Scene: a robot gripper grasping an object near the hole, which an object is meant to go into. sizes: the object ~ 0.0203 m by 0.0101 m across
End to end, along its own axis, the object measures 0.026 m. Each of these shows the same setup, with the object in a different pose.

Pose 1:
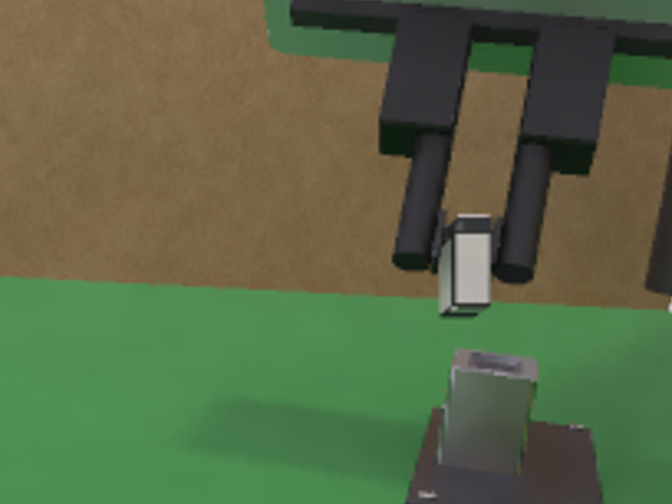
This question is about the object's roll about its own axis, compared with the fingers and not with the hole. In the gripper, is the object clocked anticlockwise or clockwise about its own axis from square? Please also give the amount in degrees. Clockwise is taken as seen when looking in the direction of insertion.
Anticlockwise, 12.7°
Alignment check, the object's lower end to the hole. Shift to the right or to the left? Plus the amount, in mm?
Right, 11 mm
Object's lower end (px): (465, 313)
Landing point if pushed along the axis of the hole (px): (456, 363)

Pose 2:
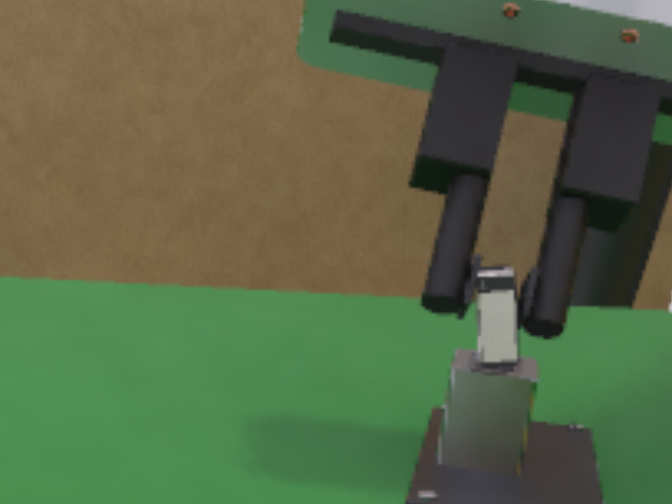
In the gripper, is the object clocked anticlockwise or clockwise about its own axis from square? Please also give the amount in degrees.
Clockwise, 0.9°
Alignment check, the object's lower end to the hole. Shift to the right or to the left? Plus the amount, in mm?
Left, 1 mm
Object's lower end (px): (498, 360)
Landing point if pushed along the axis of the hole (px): (496, 371)

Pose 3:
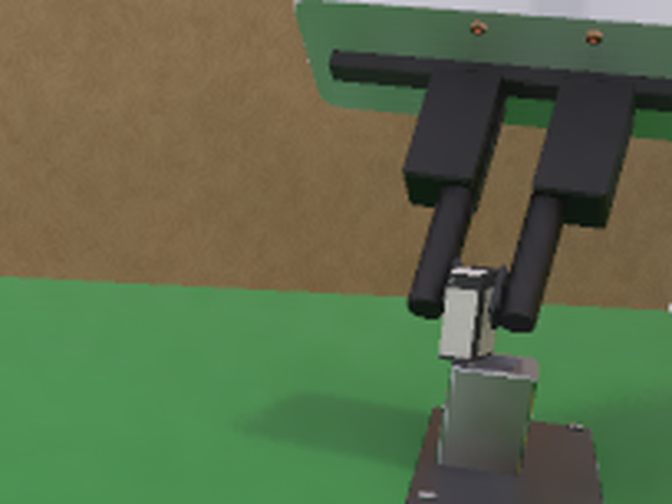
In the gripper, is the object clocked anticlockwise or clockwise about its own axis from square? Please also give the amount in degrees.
Clockwise, 6.8°
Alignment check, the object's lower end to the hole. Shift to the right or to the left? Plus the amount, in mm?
Right, 9 mm
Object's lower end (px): (465, 357)
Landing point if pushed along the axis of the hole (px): (465, 358)

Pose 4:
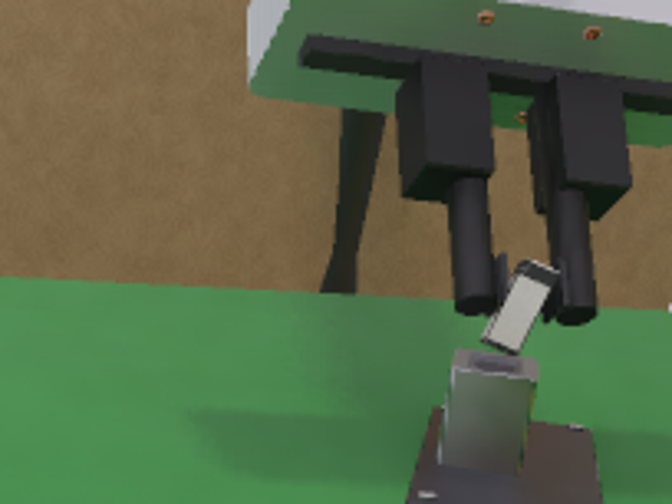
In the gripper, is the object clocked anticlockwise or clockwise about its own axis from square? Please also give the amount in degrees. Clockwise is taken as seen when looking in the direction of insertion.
Clockwise, 20.2°
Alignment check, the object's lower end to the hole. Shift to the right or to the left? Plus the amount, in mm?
0 mm
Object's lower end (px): (497, 349)
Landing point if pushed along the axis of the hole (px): (494, 366)
